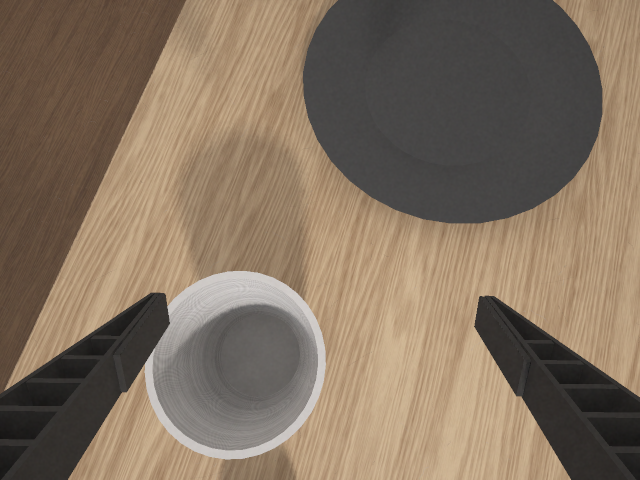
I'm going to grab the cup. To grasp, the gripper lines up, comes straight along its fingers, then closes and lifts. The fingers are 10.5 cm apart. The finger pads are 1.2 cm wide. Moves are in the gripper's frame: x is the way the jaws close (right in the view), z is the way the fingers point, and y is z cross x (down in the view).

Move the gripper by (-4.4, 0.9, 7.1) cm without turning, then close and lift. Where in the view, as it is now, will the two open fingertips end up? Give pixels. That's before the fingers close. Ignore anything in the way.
(134, 250) and (340, 252)

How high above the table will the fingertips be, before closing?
7.3 cm

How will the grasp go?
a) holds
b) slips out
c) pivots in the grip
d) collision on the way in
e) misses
b
